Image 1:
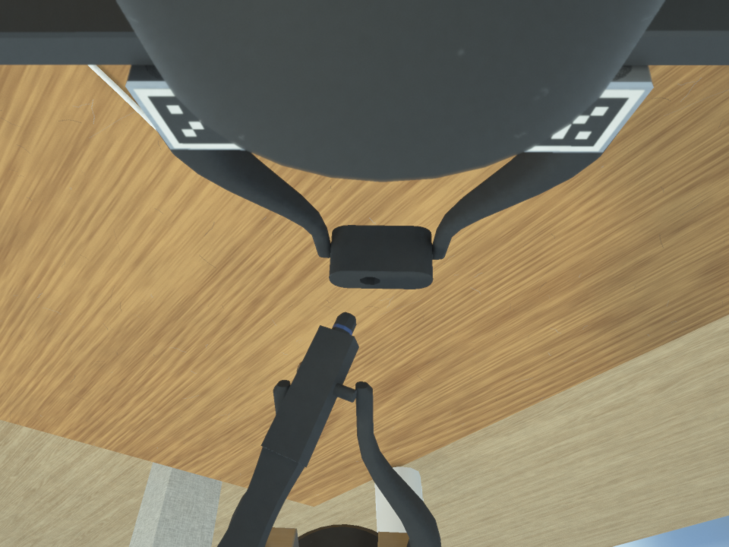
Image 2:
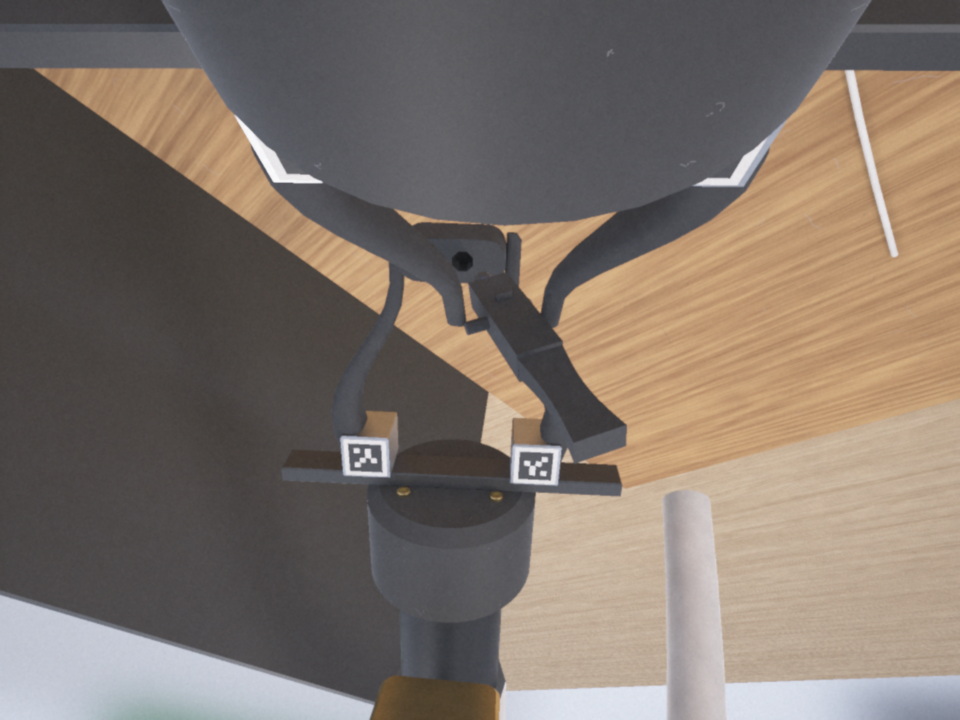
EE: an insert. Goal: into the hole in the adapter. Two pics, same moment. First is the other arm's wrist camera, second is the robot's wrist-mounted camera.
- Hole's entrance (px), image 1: x=370, y=280
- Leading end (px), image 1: x=349, y=315
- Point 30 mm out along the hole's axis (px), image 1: x=367, y=376
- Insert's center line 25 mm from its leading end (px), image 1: x=313, y=392
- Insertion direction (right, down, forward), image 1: [0.03, -0.92, 0.40]
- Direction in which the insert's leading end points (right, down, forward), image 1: [0.38, -0.82, 0.43]
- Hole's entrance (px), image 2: x=462, y=261
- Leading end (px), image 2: x=481, y=278
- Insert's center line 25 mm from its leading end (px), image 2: x=512, y=322
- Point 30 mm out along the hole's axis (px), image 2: x=454, y=302
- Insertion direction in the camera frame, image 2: [0.04, -0.49, 0.87]
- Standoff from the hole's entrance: 11.8 mm
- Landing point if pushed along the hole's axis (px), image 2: x=482, y=264
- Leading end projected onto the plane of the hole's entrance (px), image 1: x=350, y=279
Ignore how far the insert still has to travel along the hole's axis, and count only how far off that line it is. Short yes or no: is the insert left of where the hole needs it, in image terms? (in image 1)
Yes
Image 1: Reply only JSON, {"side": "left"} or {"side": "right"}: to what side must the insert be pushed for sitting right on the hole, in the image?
{"side": "right"}
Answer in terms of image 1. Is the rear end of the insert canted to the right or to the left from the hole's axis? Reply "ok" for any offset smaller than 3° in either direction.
Left
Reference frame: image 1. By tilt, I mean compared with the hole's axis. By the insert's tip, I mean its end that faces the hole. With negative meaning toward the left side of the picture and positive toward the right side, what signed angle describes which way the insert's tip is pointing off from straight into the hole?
+21°
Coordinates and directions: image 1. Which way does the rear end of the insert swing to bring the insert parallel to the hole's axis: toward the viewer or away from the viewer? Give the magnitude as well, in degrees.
Away, 4°
